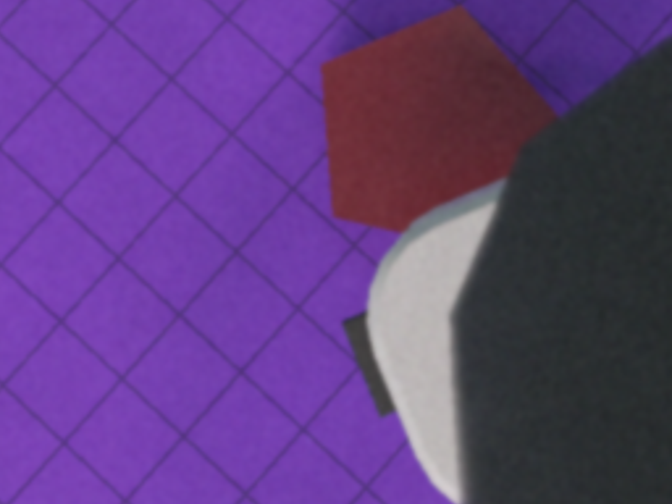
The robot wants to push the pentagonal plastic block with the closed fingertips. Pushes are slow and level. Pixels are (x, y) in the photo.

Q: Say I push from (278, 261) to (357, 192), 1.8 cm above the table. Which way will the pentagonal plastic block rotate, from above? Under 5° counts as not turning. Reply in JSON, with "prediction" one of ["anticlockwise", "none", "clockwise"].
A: {"prediction": "none"}
